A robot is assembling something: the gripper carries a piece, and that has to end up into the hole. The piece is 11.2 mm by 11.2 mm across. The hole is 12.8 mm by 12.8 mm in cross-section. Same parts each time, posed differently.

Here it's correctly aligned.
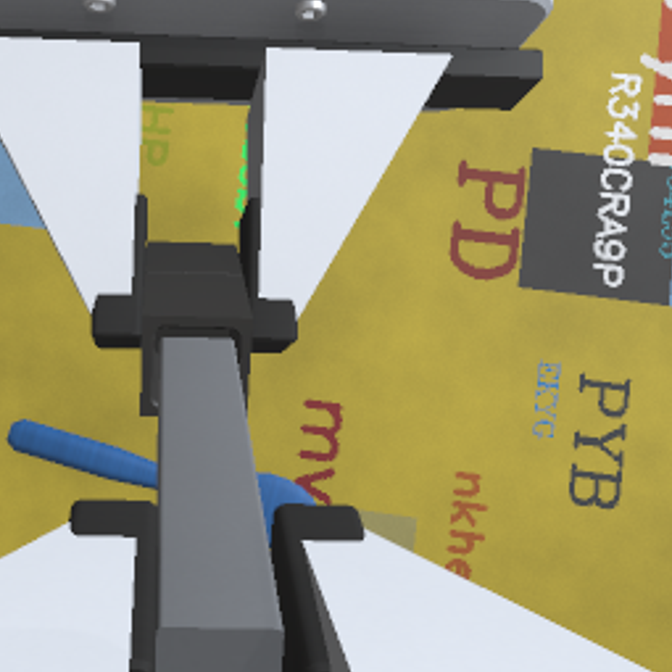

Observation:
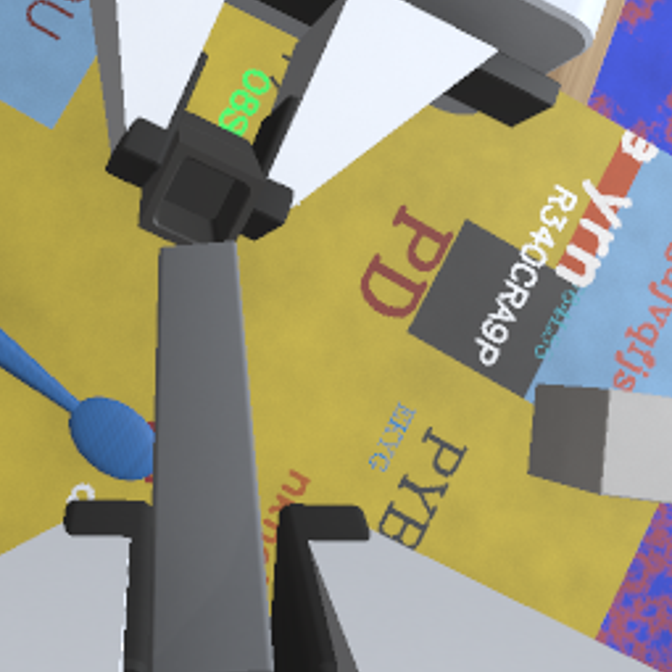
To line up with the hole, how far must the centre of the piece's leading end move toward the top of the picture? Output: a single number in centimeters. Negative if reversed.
+0.30

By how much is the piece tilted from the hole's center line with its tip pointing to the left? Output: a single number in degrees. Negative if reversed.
-1

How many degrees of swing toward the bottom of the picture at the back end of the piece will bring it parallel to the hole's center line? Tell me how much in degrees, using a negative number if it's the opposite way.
-17

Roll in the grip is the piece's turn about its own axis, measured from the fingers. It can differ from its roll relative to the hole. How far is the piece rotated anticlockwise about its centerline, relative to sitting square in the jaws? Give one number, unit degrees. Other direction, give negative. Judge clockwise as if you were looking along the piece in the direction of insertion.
+8

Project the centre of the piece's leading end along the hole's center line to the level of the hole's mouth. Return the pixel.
(195, 221)

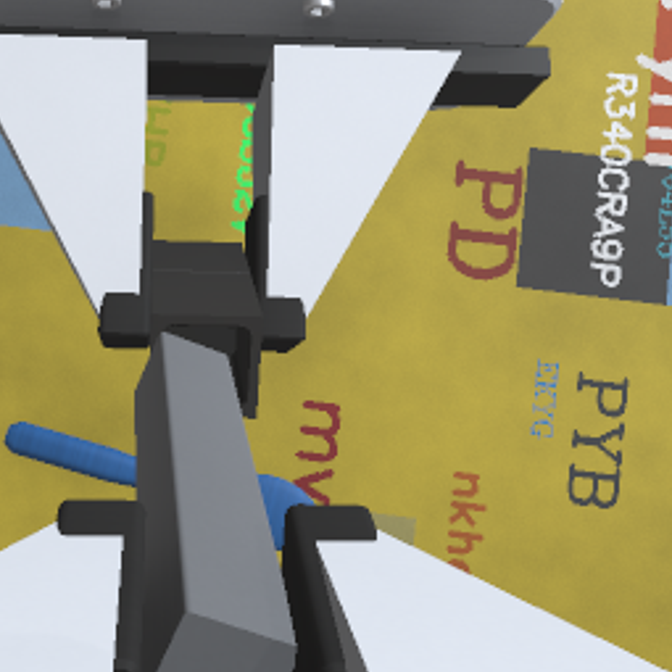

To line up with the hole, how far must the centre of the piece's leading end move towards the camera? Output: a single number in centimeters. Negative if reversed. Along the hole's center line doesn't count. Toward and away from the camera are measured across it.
+0.08

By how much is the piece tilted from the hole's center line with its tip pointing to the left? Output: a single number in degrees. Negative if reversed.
+2

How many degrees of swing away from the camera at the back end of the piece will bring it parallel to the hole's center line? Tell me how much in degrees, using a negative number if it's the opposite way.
0

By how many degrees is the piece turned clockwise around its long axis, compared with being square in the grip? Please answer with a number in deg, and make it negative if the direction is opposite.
+20

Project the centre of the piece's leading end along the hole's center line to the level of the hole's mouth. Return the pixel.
(180, 374)

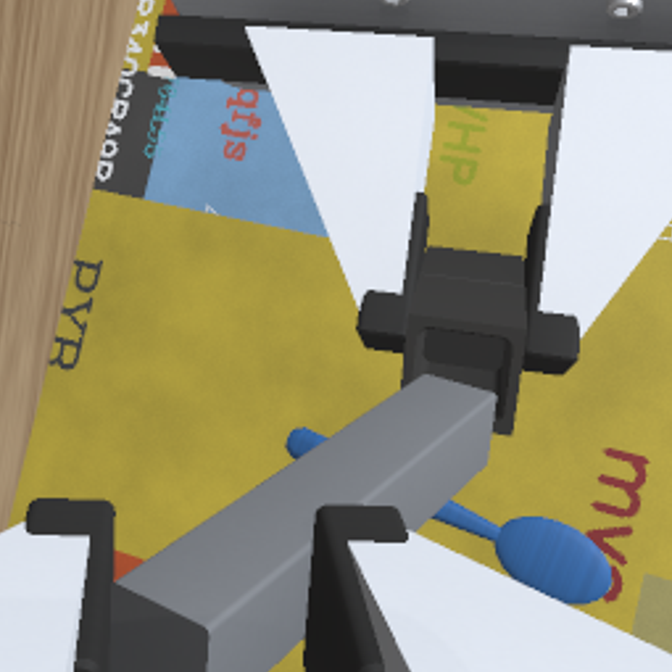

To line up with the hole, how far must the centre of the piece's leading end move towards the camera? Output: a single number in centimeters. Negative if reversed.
+0.46

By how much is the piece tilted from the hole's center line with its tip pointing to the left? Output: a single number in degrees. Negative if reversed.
-20

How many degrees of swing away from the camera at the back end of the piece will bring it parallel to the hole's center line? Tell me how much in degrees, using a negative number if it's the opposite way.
+1

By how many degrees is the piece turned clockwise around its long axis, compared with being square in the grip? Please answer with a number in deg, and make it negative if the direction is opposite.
+1

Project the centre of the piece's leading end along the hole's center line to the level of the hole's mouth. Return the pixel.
(456, 404)

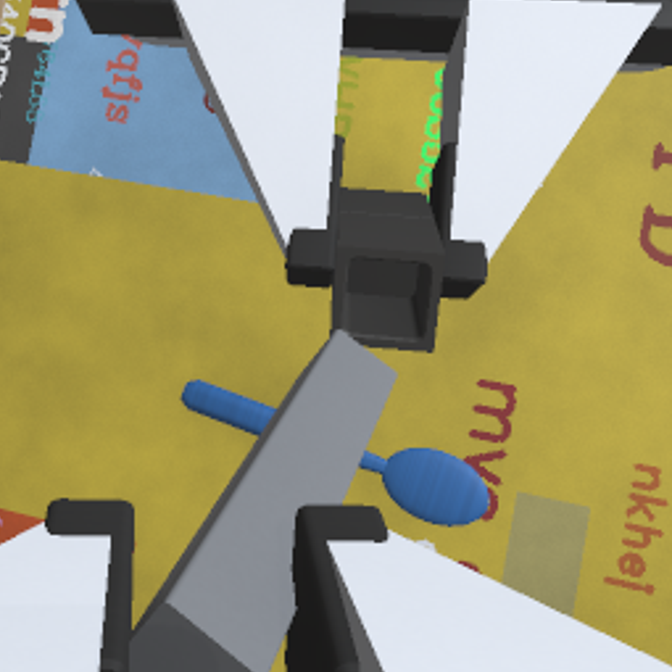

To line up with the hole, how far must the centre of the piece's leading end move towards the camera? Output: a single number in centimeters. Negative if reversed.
+0.66

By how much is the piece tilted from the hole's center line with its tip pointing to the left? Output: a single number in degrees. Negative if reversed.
-12

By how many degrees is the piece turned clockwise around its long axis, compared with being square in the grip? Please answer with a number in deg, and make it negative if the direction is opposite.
+30

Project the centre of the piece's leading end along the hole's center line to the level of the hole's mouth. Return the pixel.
(346, 339)

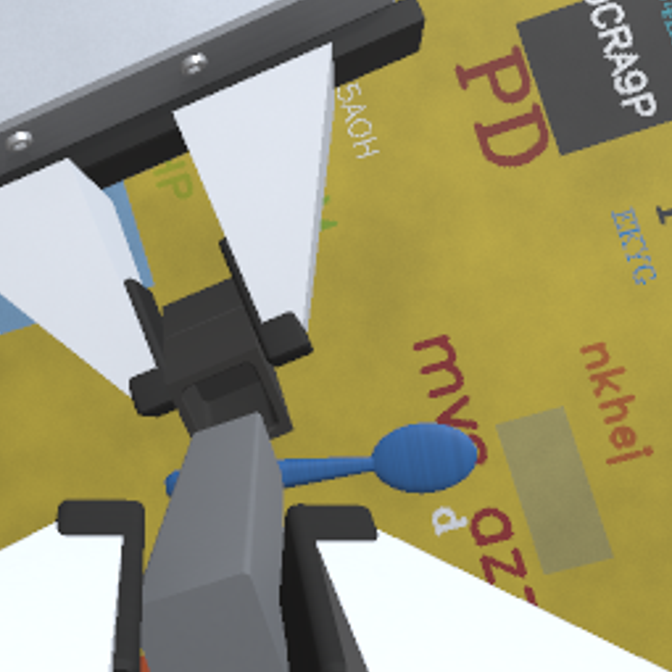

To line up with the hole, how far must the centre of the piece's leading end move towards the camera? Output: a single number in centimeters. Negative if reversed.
+0.02

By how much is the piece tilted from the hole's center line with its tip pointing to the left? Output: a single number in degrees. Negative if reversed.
-5

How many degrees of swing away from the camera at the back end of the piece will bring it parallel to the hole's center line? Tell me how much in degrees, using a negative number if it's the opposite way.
+14

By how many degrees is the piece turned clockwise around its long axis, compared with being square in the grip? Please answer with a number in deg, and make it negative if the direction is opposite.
-21

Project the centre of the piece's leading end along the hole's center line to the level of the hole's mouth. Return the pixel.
(228, 409)

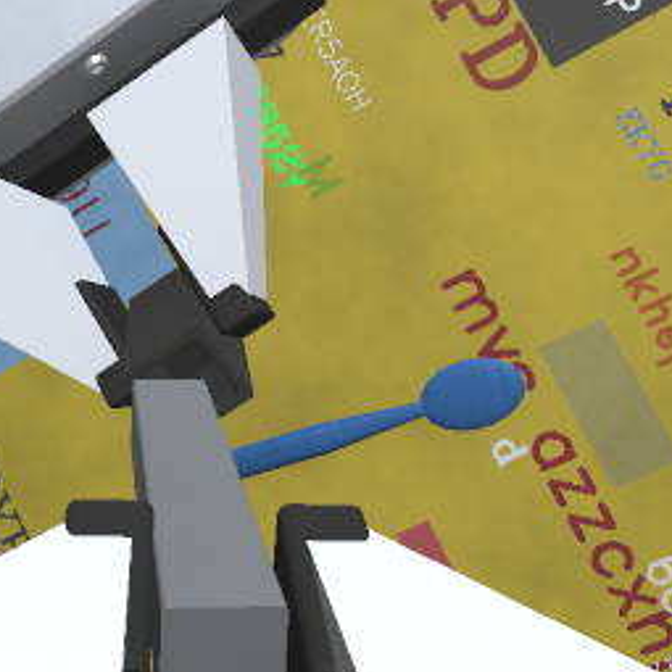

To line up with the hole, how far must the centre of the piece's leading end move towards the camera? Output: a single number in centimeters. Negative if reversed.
-0.52

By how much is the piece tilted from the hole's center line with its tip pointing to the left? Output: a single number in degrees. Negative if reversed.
+4

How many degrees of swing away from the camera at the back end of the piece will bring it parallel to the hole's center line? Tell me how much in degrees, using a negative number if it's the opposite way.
+7

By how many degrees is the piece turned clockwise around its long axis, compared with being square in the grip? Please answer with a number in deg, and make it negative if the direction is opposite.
0

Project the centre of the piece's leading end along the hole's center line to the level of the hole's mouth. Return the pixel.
(167, 359)

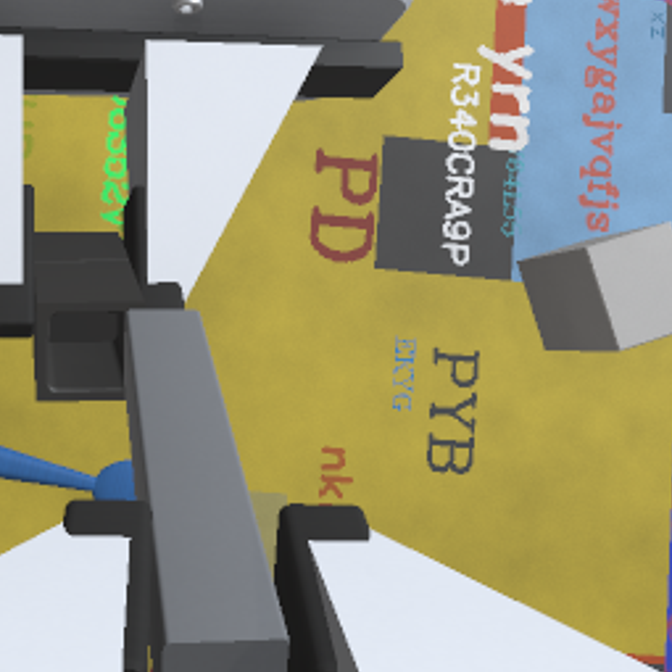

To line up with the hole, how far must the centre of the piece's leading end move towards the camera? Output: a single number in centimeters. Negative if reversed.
-0.17

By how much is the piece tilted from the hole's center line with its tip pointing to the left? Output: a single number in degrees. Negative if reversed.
-4

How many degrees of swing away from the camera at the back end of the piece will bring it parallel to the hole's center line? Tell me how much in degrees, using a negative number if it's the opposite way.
-4

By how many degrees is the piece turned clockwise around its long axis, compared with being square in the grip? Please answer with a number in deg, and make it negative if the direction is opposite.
+1

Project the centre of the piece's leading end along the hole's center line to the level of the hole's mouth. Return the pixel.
(153, 323)
